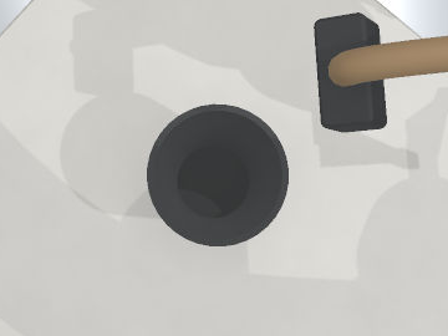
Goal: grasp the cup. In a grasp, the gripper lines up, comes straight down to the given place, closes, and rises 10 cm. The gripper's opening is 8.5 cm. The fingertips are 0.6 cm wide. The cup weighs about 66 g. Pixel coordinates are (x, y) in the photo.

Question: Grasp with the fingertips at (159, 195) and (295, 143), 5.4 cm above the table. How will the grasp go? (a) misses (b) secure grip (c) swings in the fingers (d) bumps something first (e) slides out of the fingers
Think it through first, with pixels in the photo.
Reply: Way in: a finger hits the cup at (151, 186).
Answer: d
